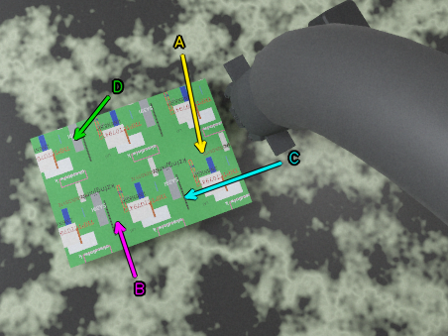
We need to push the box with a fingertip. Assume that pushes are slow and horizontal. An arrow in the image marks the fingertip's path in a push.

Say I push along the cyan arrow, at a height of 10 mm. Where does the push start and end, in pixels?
From [280, 163] to [186, 196]

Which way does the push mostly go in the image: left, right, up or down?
left

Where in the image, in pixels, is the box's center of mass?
[139, 170]

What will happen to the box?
It slides, and turns clockwise by about 15° (seen from above).
